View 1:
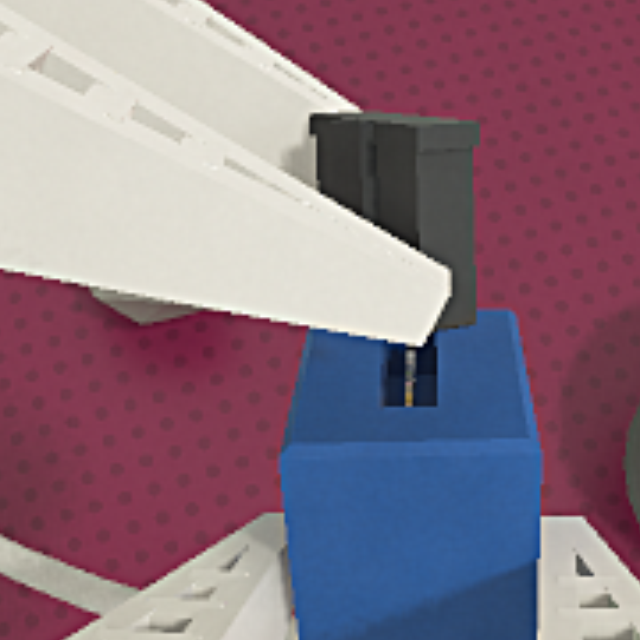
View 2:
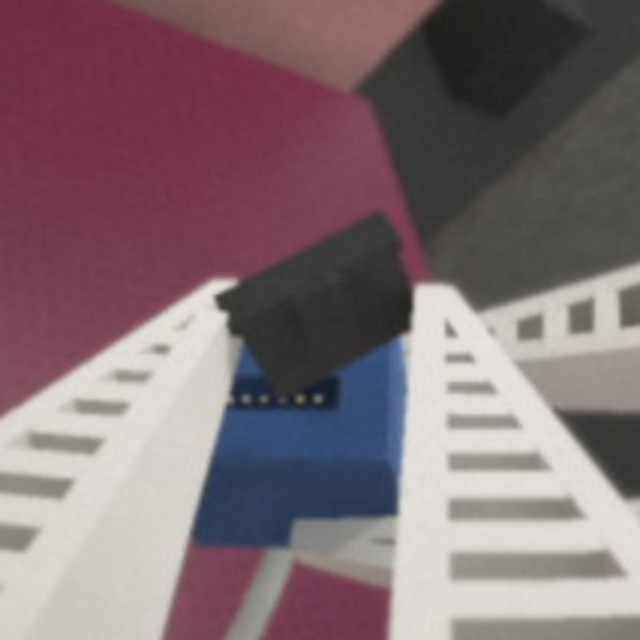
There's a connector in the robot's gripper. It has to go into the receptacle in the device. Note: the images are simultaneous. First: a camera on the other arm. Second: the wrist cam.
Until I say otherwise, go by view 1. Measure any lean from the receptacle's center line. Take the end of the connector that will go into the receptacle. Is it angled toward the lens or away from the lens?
Toward the lens

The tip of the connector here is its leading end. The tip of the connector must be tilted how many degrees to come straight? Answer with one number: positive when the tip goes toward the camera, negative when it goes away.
-9°

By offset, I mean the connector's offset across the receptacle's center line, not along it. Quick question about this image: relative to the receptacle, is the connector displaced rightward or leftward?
It's displaced leftward.

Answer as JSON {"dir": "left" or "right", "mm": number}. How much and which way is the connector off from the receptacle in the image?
{"dir": "left", "mm": 1.2}

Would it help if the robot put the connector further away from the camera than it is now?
Yes

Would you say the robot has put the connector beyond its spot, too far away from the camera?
No
